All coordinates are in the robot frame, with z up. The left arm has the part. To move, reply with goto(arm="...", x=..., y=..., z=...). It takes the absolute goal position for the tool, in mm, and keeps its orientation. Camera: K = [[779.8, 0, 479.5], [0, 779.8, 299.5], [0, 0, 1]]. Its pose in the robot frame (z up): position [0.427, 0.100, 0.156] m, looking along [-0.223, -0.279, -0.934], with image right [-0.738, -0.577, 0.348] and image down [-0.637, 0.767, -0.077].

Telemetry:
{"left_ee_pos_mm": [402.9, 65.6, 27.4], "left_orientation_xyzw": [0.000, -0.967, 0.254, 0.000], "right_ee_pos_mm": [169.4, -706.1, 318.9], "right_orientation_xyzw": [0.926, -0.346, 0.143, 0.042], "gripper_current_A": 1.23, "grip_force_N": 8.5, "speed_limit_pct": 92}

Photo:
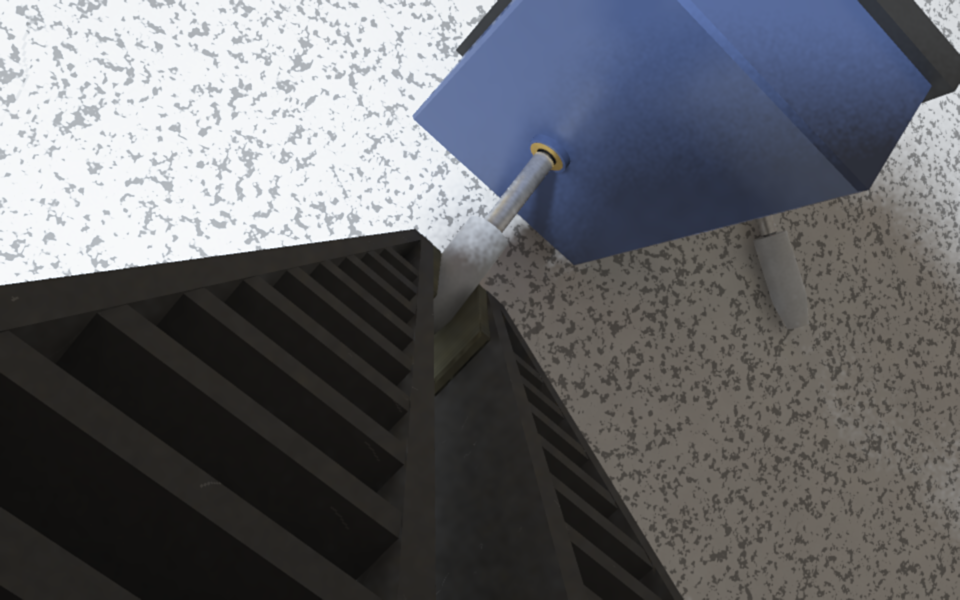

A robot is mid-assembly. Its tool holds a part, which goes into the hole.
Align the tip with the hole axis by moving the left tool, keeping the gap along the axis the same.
goto(arm="left", x=402.9, y=65.6, z=27.5)
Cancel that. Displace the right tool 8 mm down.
goto(arm="right", x=169.4, y=-706.1, z=310.9)
